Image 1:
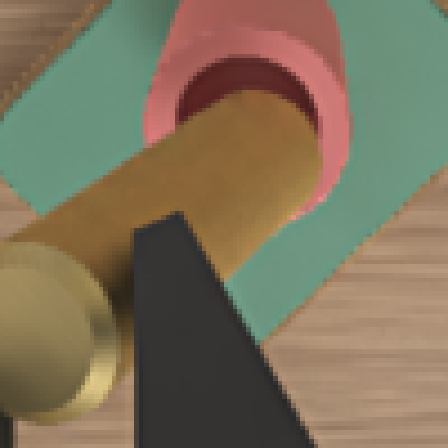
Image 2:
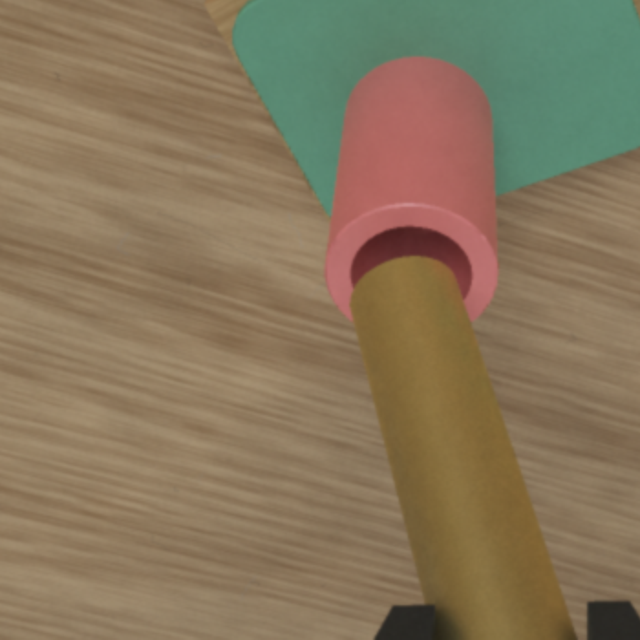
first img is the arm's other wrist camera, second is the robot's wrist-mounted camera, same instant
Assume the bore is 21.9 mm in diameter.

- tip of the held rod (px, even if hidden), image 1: (261, 152)
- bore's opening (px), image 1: (246, 127)
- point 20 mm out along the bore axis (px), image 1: (242, 165)
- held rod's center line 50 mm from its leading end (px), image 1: (140, 248)
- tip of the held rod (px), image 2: (401, 288)
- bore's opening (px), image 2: (411, 275)
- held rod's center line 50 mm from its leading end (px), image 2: (471, 524)
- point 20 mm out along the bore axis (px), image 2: (408, 348)
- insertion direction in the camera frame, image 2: [-0.01, -0.56, 0.83]
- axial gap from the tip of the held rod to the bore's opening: 0.69 cm
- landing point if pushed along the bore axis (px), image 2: (402, 264)
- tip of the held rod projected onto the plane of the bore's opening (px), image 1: (262, 139)
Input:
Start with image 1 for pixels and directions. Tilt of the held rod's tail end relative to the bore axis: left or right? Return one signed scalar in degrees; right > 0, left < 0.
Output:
-16
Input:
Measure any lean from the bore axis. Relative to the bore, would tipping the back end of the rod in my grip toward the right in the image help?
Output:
Yes
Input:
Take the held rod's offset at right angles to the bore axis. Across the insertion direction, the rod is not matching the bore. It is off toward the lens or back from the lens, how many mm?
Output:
Back from the lens, 1.5 mm.
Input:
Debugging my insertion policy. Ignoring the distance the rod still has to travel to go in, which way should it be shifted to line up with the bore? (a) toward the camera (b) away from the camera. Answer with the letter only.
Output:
a
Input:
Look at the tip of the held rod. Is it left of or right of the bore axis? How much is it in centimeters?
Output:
right, 0.25 cm
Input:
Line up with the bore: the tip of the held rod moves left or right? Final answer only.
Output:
left
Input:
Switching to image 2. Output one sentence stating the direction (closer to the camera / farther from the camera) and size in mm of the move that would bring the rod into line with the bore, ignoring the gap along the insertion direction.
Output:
Move it 2.4 mm farther from the camera.
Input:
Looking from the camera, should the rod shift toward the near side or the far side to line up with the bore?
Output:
Far side
